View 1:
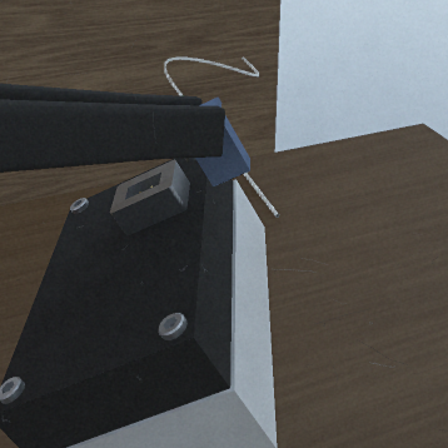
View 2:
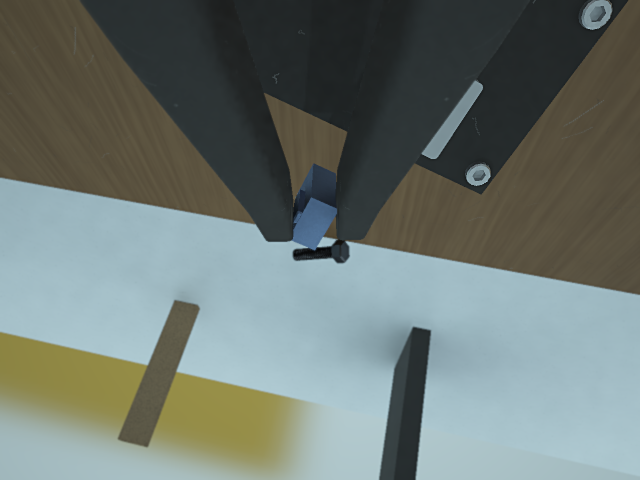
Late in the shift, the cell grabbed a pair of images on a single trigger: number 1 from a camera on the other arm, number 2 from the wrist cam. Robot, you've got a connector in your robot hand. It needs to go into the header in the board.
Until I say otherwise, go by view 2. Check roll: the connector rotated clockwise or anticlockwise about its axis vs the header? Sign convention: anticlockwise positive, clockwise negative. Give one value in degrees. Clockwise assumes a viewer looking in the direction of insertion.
-1
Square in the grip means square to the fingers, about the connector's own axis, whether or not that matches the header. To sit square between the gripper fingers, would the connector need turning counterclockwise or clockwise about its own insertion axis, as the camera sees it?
Counterclockwise
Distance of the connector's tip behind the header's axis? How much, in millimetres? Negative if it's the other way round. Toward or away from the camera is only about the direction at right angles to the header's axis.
+14
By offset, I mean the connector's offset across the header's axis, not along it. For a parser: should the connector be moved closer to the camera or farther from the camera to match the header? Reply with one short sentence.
It should be moved closer to the camera.
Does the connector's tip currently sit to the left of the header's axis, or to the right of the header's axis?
left
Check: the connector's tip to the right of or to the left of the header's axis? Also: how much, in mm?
33 mm left
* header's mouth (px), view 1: (143, 185)
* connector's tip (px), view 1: (232, 173)
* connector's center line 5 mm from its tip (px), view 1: (223, 159)
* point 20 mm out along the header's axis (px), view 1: (108, 134)
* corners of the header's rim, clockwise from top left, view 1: (128, 187), (161, 172), (159, 184), (124, 199)
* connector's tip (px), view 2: (315, 184)
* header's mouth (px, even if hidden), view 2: (430, 110)
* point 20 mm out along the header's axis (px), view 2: (447, 141)
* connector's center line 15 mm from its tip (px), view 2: (313, 212)
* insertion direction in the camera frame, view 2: [0.02, -0.55, 0.83]
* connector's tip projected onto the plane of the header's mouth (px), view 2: (315, 184)
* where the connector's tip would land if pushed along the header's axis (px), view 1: (232, 173)
